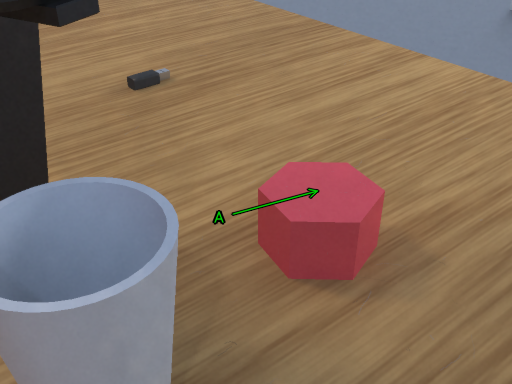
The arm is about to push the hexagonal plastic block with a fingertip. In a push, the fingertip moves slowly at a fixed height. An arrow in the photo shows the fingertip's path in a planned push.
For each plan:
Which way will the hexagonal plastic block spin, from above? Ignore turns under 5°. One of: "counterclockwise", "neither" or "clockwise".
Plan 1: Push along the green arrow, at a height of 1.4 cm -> clockwise
